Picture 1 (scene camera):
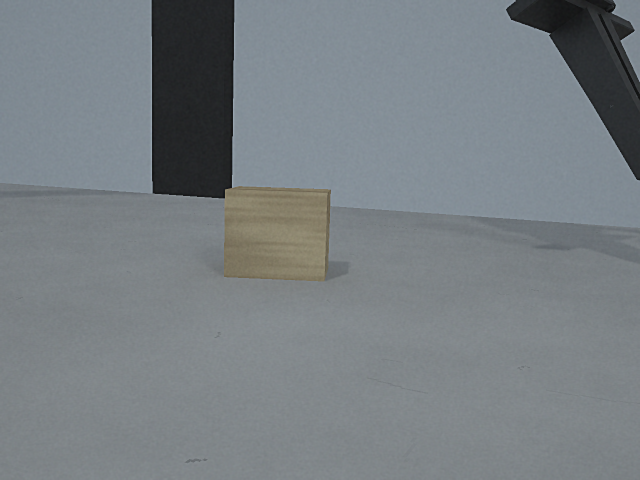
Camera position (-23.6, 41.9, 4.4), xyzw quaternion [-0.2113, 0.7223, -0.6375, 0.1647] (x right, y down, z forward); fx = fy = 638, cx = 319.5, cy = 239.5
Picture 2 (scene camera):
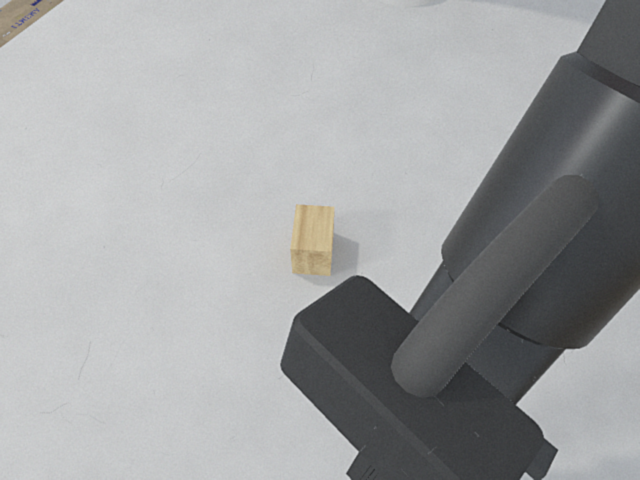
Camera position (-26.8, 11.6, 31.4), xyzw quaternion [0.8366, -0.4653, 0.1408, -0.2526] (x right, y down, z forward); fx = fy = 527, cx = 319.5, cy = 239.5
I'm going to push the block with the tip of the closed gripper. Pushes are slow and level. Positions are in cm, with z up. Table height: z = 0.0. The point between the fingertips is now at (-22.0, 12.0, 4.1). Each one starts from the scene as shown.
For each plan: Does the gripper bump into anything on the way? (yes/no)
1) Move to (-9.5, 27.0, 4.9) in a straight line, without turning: no
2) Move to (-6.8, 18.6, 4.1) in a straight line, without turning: no
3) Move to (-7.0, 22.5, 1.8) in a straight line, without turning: yes
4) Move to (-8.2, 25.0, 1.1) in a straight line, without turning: yes
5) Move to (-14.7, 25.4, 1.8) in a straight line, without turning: no
